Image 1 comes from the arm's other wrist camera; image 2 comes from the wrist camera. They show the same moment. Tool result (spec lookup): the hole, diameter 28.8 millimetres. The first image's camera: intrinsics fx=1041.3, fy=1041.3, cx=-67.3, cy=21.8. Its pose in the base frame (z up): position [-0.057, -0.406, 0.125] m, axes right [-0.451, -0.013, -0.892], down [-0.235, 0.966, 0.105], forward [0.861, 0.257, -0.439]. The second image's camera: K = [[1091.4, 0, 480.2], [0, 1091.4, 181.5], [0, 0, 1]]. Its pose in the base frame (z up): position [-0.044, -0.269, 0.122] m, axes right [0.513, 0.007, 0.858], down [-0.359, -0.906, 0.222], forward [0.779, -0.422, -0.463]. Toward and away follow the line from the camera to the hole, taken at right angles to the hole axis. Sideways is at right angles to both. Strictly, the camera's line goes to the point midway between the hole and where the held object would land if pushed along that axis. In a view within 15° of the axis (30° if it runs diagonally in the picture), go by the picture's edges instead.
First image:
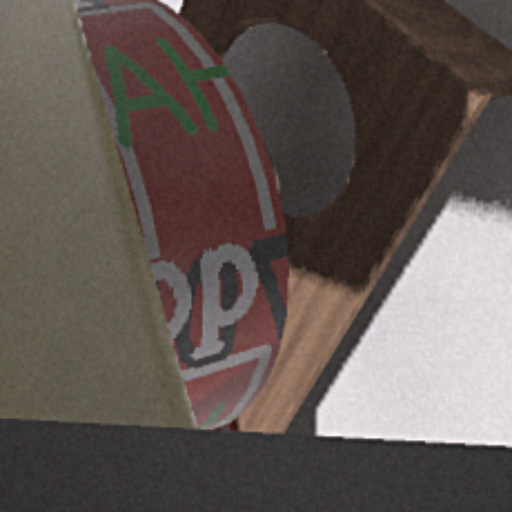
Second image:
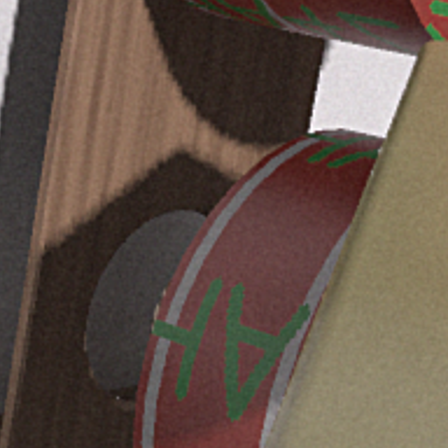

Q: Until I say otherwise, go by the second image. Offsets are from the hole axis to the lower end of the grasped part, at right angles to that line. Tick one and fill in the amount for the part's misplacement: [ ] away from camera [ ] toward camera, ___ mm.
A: Toward camera, 7.4 mm
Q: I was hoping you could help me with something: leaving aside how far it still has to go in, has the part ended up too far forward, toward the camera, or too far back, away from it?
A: forward
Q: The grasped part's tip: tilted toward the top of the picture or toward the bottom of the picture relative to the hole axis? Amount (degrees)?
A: down, 1.7 degrees
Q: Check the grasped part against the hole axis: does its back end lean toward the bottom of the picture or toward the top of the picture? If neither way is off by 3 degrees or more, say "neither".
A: neither
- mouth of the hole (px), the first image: (271, 120)
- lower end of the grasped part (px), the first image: (231, 180)
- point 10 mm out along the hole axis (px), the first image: (219, 131)
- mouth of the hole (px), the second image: (170, 308)
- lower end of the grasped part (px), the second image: (202, 318)
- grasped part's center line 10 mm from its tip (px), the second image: (260, 337)
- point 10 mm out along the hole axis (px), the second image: (222, 328)
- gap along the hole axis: 12.1 mm
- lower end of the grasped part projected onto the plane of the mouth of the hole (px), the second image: (138, 294)
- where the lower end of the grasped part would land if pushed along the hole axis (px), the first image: (295, 166)
